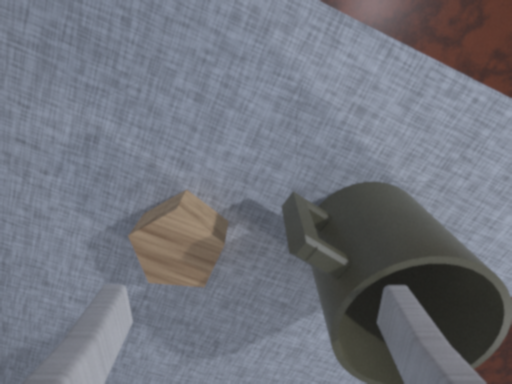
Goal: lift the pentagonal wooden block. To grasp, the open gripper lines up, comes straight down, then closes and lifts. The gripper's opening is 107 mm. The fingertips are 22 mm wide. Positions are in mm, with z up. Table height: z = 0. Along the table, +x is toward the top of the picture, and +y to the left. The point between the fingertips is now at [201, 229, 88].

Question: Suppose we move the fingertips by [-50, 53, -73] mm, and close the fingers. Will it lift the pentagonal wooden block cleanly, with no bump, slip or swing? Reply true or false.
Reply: false

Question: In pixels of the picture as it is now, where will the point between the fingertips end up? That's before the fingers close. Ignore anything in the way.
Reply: [179, 285]

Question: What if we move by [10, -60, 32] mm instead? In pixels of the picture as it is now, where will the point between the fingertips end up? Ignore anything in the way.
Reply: [439, 352]

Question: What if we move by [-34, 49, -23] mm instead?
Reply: [163, 324]

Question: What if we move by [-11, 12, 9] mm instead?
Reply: [226, 341]

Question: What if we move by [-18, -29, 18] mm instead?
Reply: [326, 371]
